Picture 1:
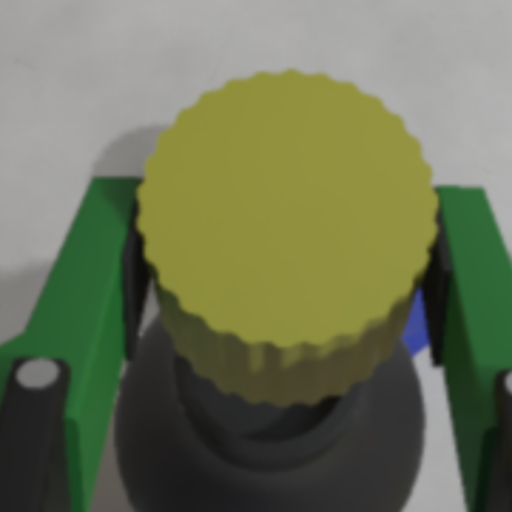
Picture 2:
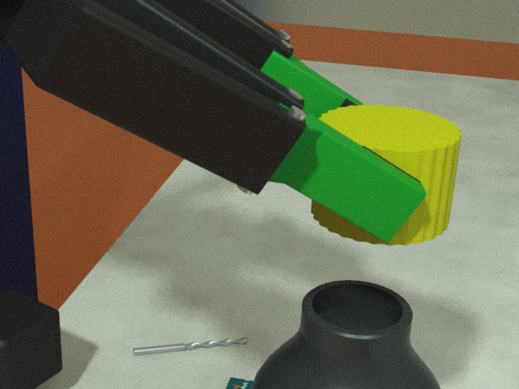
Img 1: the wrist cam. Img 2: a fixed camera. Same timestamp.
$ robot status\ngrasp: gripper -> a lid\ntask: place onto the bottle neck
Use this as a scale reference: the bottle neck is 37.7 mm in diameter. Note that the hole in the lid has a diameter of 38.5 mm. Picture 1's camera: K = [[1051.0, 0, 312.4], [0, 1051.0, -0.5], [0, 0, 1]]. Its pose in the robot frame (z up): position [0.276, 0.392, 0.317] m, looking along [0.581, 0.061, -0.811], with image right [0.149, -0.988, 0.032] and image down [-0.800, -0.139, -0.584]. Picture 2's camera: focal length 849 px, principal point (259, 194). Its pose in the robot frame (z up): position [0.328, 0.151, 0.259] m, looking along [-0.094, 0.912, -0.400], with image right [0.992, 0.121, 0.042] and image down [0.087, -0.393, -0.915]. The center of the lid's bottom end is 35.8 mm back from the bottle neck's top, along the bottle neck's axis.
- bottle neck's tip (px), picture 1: (270, 358)
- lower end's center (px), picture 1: (286, 272)
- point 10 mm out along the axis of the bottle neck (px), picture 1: (270, 342)
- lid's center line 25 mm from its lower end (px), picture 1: (287, 210)
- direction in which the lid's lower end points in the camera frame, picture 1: [-0.03, 0.58, 0.81]
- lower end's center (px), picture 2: (379, 214)
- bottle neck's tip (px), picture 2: (357, 306)
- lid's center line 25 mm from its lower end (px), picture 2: (387, 141)
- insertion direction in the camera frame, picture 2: [-0.04, 0.92, 0.40]
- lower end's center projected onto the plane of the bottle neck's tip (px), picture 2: (368, 310)
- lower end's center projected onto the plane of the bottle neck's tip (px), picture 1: (284, 340)

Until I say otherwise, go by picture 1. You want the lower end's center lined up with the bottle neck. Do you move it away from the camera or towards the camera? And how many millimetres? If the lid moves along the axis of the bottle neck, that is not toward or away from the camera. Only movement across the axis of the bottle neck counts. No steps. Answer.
towards, 4 mm

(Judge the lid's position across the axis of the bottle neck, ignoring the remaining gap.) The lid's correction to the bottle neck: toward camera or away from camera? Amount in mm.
Toward camera, 4 mm.
